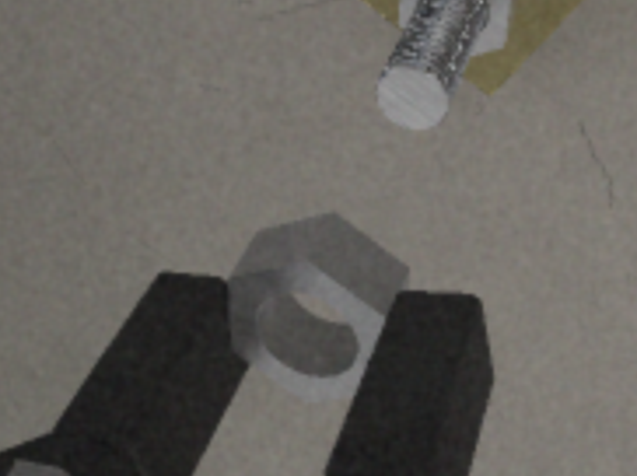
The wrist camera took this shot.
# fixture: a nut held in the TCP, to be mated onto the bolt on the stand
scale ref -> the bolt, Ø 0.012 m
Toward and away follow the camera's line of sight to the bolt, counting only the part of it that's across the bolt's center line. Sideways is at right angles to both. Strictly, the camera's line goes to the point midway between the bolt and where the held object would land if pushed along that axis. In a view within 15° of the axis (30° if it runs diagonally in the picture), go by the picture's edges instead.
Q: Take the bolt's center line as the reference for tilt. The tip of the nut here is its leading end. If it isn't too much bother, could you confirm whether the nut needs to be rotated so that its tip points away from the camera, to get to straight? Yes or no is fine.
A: No
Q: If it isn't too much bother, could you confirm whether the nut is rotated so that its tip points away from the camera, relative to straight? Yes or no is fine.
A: Yes
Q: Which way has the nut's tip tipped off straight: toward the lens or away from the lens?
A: Away from the lens, by 5°.
